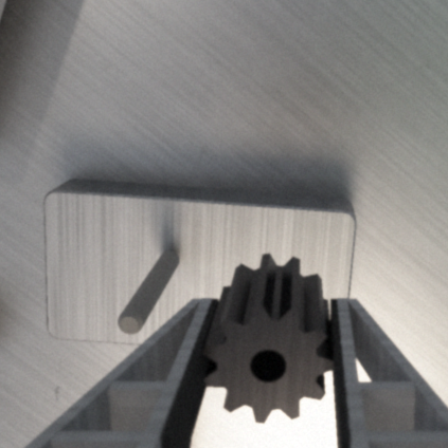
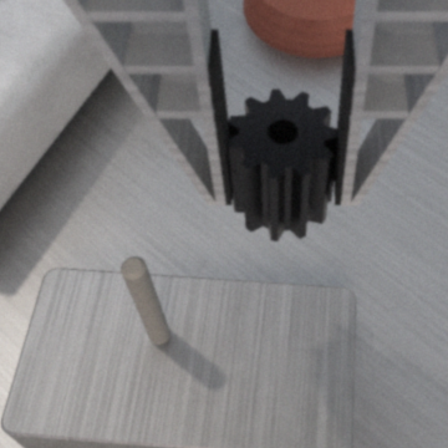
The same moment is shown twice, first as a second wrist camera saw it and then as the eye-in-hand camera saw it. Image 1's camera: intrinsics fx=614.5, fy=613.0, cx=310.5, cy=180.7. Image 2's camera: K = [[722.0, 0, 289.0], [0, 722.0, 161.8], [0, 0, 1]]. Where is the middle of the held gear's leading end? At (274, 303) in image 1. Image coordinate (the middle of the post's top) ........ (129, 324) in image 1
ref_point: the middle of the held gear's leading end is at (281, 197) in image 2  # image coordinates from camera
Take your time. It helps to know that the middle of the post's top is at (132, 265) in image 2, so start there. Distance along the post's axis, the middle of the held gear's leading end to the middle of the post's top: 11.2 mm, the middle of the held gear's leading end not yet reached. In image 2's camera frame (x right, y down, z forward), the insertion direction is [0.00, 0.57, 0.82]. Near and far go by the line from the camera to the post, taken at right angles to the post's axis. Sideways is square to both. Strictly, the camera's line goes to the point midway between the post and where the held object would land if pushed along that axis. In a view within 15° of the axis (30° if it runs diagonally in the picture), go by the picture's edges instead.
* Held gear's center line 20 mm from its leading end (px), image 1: (269, 357)
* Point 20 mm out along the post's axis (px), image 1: (97, 375)
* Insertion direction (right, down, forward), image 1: [0.00, -0.23, 0.97]
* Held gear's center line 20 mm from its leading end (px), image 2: (282, 140)
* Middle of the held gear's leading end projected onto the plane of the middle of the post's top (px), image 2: (282, 224)
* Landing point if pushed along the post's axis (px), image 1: (277, 280)

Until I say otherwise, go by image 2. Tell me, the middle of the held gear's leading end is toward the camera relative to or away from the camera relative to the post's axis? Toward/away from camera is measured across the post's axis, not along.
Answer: Away

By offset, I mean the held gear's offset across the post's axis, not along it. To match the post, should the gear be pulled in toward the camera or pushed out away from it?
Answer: Pulled in
